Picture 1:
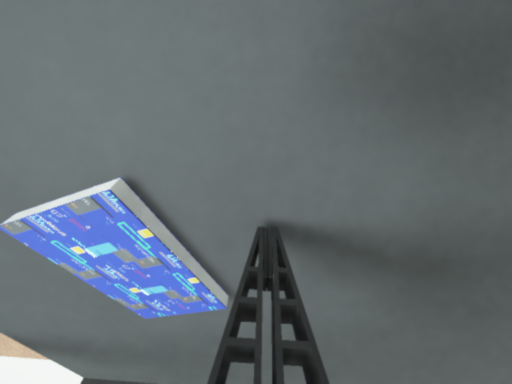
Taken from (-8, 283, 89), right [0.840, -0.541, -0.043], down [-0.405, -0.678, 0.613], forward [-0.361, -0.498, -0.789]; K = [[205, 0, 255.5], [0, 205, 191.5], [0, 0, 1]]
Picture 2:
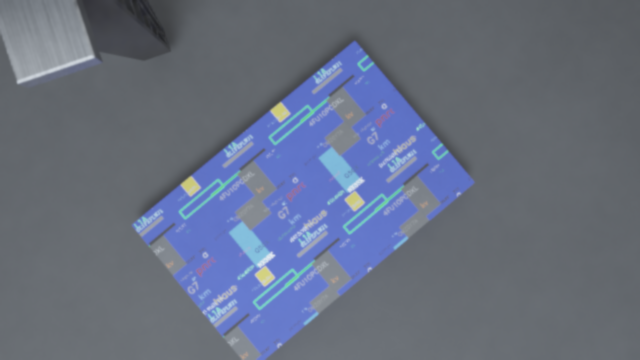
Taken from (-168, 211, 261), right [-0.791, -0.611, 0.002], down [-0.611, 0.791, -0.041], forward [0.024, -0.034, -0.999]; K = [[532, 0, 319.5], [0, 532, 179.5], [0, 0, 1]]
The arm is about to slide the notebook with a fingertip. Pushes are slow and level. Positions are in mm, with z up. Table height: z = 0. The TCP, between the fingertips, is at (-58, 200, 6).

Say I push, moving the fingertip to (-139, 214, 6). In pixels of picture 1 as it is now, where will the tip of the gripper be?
(160, 260)

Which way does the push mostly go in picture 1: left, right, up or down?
left

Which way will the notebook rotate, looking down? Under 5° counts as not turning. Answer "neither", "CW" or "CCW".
neither
